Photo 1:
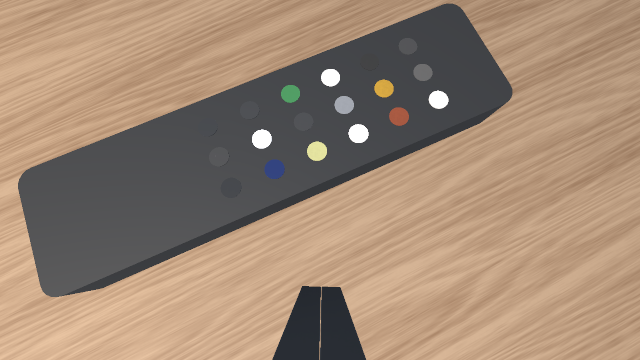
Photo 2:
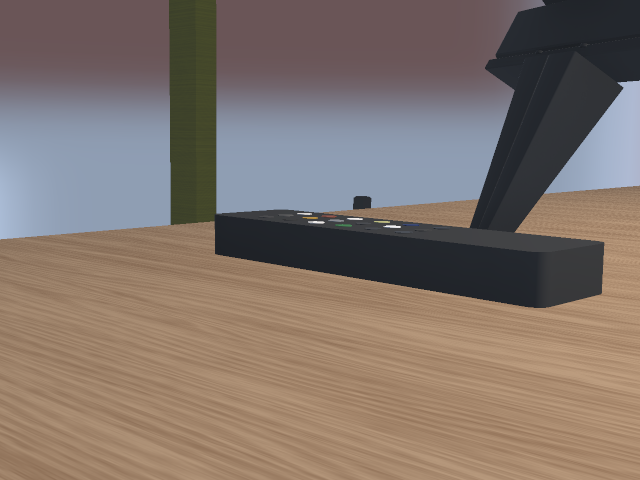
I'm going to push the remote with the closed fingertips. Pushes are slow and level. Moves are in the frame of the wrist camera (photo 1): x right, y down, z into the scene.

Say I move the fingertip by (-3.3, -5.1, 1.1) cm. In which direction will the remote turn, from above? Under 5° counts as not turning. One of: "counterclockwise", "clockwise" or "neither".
clockwise

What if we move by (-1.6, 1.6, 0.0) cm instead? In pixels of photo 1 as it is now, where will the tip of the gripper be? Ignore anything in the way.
(277, 340)
